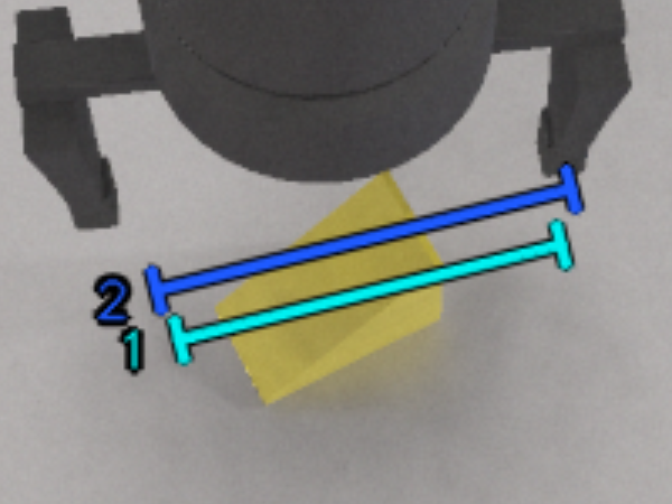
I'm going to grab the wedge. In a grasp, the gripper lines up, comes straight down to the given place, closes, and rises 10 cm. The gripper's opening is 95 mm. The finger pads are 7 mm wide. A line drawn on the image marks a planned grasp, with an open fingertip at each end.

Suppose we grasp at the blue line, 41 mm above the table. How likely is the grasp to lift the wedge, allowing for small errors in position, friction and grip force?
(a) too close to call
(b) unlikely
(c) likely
b
